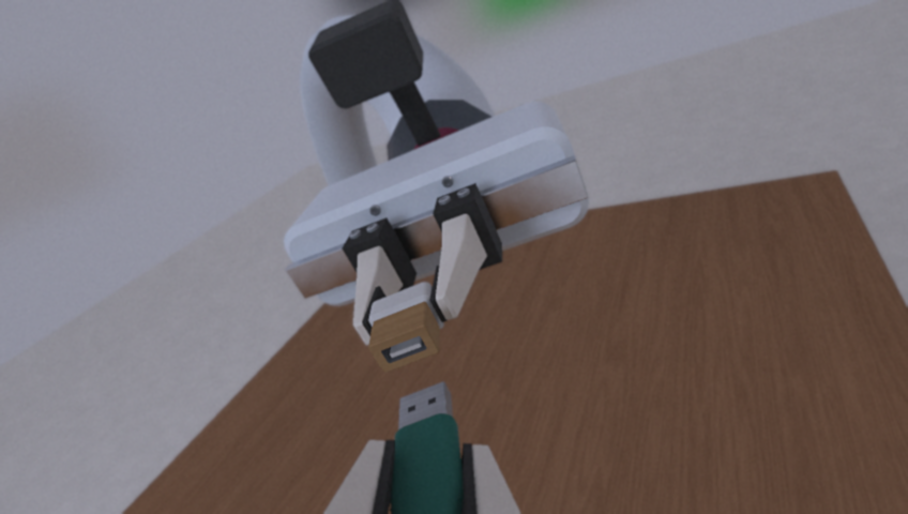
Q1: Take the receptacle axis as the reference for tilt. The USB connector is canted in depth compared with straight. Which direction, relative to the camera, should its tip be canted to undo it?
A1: Toward the camera

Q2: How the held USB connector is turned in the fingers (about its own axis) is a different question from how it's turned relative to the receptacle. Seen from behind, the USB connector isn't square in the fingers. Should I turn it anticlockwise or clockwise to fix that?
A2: clockwise

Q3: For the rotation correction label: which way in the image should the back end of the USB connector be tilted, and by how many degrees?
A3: Left, 1.6°

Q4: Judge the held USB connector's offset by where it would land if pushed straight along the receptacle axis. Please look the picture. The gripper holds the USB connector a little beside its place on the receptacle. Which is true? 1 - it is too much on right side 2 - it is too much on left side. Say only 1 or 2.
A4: 1

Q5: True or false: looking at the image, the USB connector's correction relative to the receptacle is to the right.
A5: False

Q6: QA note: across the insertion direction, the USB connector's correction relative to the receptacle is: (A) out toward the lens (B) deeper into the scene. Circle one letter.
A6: B

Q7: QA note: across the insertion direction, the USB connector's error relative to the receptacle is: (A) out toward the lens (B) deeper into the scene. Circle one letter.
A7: A

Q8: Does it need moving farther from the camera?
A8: Yes.
